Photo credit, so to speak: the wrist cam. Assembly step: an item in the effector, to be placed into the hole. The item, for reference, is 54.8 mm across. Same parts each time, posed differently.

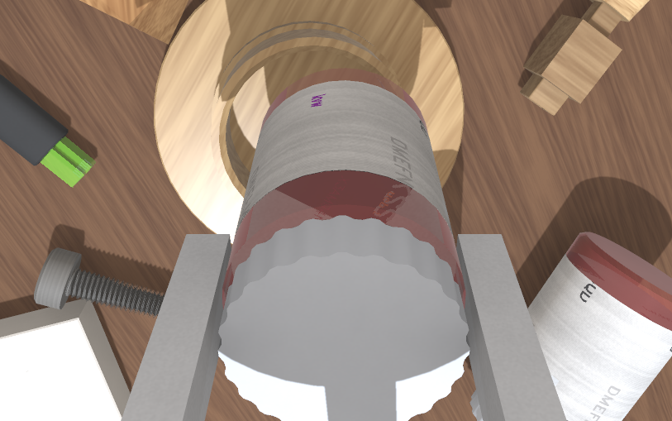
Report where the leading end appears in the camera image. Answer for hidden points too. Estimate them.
[343, 144]
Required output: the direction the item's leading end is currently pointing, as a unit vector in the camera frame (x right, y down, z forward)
[0.00, -0.52, 0.86]

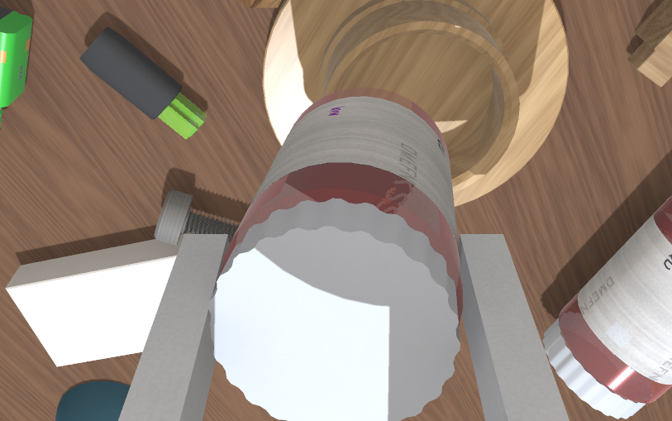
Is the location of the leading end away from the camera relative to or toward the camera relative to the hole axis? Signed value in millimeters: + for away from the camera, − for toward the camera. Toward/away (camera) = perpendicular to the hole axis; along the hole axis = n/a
5.9
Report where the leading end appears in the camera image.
[365, 165]
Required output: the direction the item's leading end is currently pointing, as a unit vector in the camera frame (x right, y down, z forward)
[0.11, -0.41, 0.91]
